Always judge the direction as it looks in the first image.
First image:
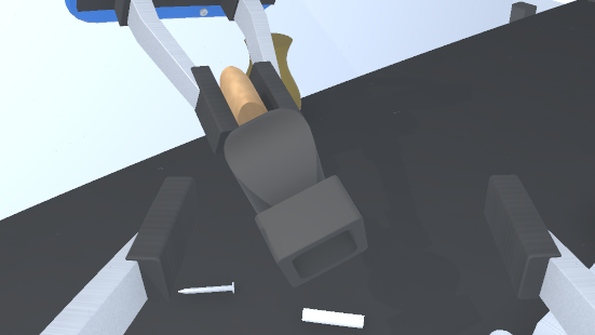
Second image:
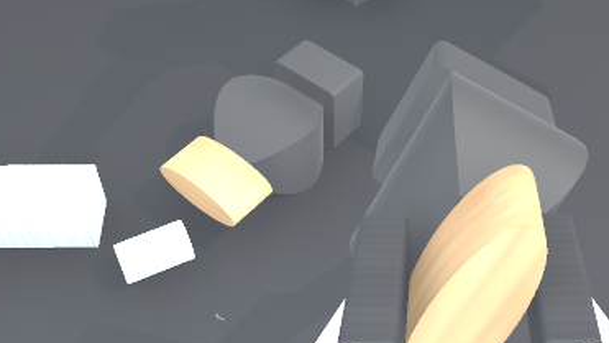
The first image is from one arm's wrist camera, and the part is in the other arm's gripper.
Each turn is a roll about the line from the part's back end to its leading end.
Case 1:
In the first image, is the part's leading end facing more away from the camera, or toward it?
Toward
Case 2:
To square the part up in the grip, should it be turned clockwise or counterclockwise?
Clockwise
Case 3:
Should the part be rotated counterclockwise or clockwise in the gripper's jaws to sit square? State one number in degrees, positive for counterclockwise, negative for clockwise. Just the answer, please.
-30
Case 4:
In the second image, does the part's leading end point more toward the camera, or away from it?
Away
